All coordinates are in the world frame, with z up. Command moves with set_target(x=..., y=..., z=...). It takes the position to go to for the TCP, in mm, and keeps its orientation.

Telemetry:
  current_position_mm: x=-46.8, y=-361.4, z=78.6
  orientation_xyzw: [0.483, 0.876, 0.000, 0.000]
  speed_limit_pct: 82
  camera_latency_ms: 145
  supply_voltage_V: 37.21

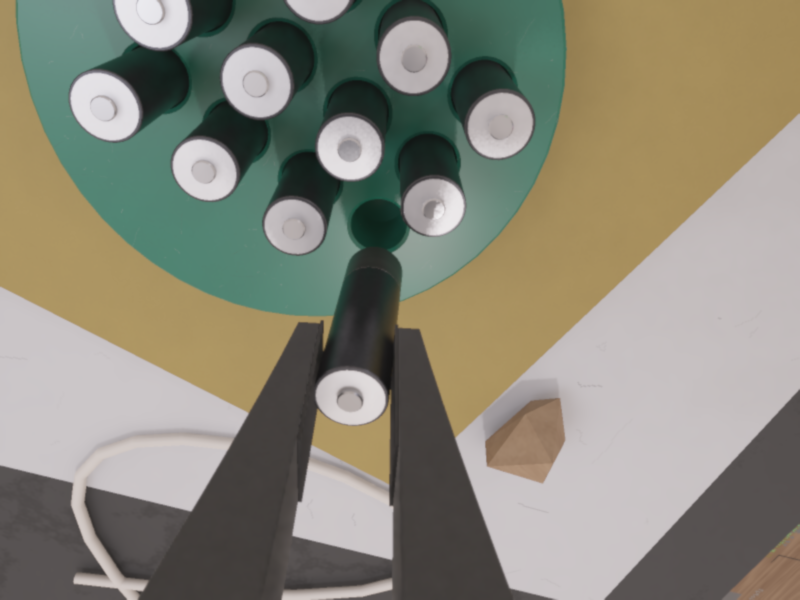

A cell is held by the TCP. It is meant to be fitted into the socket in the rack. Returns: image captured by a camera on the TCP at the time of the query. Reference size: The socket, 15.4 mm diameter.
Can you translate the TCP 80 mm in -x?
set_target(x=-126.8, y=-361.4, z=78.6)
